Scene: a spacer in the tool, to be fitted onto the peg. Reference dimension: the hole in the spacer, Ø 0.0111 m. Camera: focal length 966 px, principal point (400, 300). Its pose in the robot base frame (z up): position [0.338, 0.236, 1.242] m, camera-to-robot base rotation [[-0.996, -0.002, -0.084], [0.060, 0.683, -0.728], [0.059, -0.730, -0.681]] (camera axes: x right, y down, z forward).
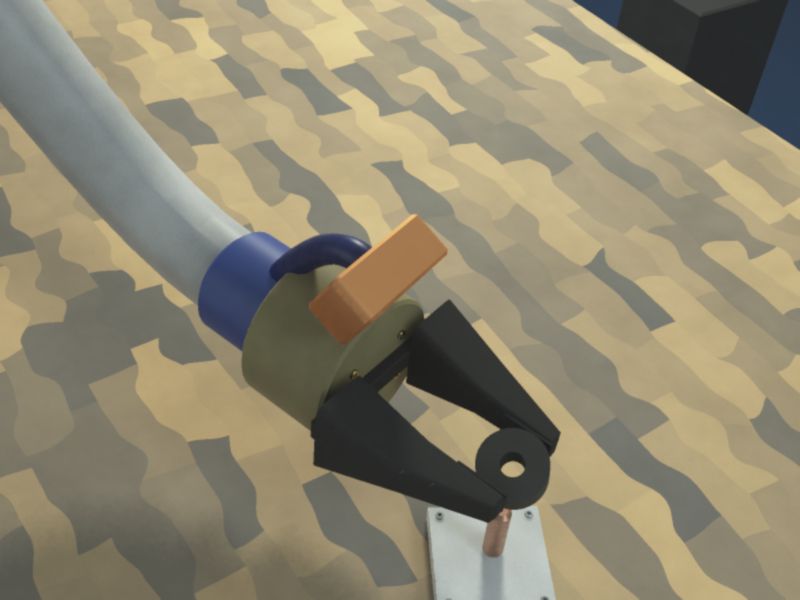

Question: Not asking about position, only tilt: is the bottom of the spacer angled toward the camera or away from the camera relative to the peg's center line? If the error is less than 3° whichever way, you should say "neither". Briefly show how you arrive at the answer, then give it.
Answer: Bottom at (513, 473)
10 mm back along its center line: (512, 468)
If it were straight, that would be at (516, 459)
The difference has a component of 7.6 px toward the camera
At about 1.8 px/mm, that's 7.6 / 1.8 = 4.2 mm
Its back end leans asin(4.2 / 10) = 25° that way, so its bottom points away from the camera
So: Away
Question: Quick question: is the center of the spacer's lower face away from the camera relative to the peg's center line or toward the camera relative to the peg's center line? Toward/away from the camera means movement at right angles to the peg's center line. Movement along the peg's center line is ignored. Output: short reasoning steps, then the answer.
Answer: Bottom at (513, 473), peg at (501, 510)
Gap along the axis ≈ 32.0 mm
Pushed straight on, it lands at (503, 515)
Its miss has a component of 4.5 px toward the camera
Scale that way ≈ 1.76 px/mm
Offset = 4.5 / 1.76 = 2.6 mm
So: Toward
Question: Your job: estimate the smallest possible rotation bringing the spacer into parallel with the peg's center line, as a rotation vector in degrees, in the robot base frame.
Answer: [23, -12, 0]
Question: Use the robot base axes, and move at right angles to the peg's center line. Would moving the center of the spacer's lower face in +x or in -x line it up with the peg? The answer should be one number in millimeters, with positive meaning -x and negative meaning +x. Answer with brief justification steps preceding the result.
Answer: Move right ≈ -1.5 mm, along [-0.95, 0.32, 0.00]
Move away from the camera ≈ 2.5 mm, along [-0.32, -0.95, 0.00]
x: -1.5 × -0.95 + 2.5 × -0.32 = 0.6 mm
So: -0.6
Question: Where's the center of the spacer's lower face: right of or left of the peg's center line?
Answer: Right
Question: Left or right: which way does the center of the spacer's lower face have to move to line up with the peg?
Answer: Left
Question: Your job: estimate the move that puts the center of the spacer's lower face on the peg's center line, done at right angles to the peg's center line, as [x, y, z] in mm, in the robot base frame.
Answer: [0.6, -2.9, 0.0]
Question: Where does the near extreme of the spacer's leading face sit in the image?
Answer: (506, 509)
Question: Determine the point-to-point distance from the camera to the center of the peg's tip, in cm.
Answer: 46.8 cm
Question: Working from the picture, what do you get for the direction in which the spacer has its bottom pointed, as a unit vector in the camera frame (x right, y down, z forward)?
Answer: [0.12, 0.40, 0.91]
